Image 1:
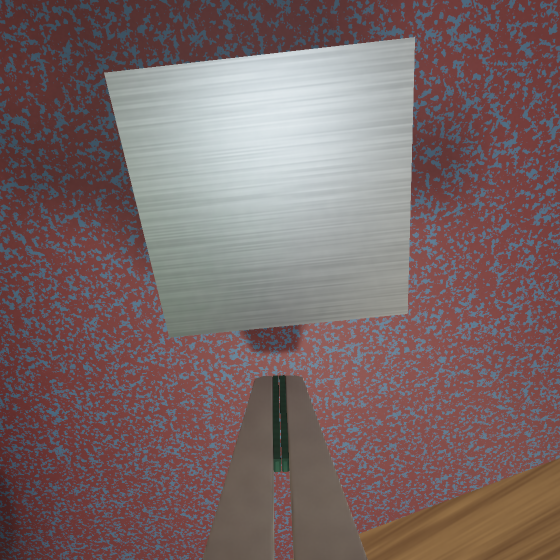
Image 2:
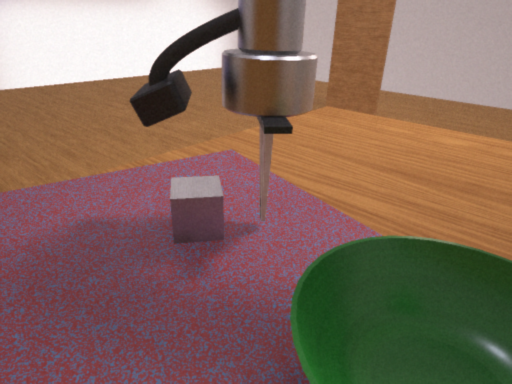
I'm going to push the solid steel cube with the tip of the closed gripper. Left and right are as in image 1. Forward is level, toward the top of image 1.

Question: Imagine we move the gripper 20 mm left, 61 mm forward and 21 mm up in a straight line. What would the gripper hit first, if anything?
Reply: The solid steel cube
